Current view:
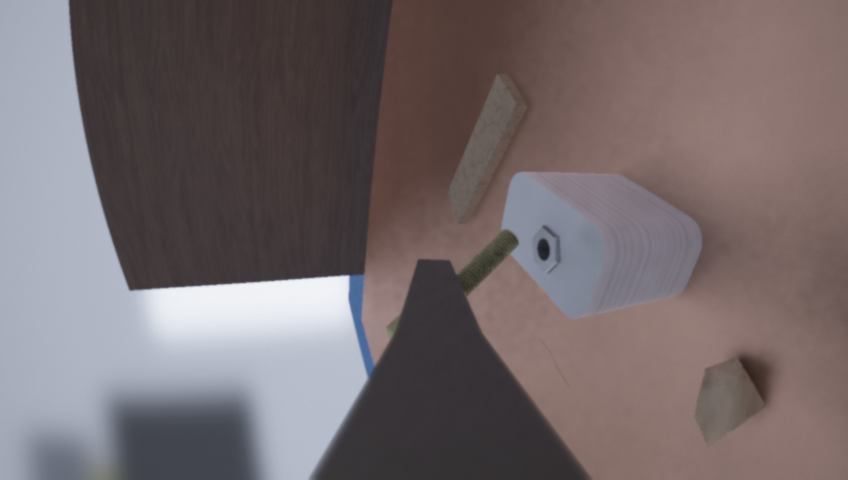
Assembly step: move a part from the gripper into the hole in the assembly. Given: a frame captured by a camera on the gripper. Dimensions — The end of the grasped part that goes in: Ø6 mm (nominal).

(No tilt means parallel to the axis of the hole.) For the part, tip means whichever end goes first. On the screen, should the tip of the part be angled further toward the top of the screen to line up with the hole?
No
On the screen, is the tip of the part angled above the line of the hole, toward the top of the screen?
Yes
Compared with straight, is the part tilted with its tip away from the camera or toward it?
It's tilted with its tip away from the camera.
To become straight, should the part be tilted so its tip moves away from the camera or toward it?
It should be tilted so its tip moves toward the camera.
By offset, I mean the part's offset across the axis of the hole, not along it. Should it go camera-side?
No.
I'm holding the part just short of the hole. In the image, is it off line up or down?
up
